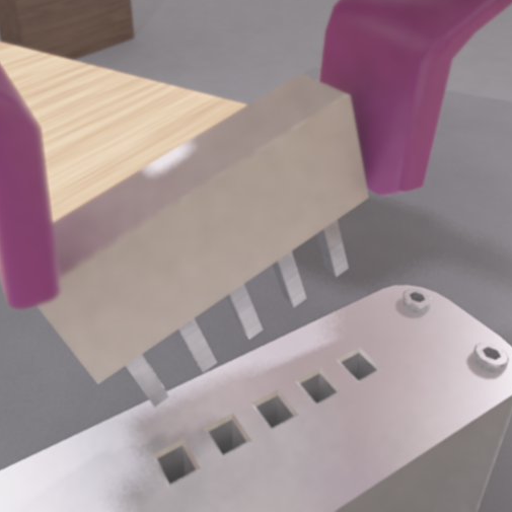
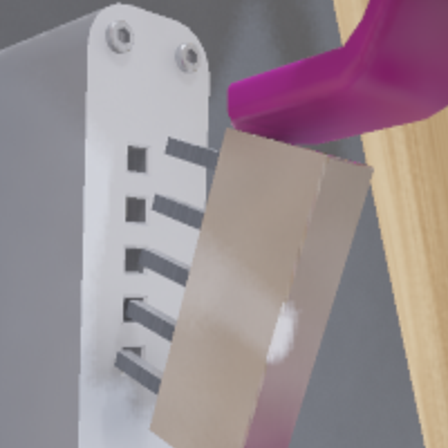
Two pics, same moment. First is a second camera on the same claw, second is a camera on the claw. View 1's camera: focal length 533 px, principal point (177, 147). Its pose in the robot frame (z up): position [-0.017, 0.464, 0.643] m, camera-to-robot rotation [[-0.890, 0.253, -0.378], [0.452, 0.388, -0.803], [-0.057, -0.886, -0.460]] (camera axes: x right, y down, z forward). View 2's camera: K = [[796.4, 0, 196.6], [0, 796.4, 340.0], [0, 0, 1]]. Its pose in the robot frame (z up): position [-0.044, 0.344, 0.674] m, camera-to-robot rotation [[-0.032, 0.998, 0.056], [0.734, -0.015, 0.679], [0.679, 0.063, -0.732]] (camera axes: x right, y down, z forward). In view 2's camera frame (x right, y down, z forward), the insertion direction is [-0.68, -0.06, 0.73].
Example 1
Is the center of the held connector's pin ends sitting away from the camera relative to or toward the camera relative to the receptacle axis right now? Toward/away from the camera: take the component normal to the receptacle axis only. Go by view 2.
toward
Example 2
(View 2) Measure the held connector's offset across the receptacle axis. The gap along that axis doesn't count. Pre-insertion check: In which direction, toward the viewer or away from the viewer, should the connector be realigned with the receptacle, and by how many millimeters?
Away from the viewer, 6.2 mm
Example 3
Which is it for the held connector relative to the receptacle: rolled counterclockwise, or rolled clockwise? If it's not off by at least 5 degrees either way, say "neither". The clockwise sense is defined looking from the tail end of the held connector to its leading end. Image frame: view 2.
neither
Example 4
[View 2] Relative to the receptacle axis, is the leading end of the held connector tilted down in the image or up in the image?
up
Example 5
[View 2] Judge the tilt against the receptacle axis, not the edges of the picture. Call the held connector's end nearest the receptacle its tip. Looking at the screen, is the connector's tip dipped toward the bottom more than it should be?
No
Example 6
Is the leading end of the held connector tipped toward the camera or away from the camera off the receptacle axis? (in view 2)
away
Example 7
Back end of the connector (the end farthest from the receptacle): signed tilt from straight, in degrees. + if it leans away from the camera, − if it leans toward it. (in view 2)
-2°
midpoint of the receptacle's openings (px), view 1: (274, 409)
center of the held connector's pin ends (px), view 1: (251, 329)
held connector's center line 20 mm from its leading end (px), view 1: (211, 235)
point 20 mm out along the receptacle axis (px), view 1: (278, 305)
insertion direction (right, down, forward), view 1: [0.06, 0.89, 0.46]
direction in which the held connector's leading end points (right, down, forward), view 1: [0.33, 0.77, 0.55]
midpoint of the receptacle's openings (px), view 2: (136, 260)
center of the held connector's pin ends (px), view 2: (146, 256)
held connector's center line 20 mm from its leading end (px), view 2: (238, 301)
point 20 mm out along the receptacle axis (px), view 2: (224, 258)
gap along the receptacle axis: 10.2 mm
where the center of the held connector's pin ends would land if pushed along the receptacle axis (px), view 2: (104, 257)
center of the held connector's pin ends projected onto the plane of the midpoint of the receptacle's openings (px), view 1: (251, 377)
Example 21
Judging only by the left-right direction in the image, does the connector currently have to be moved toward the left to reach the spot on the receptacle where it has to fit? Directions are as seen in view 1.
No
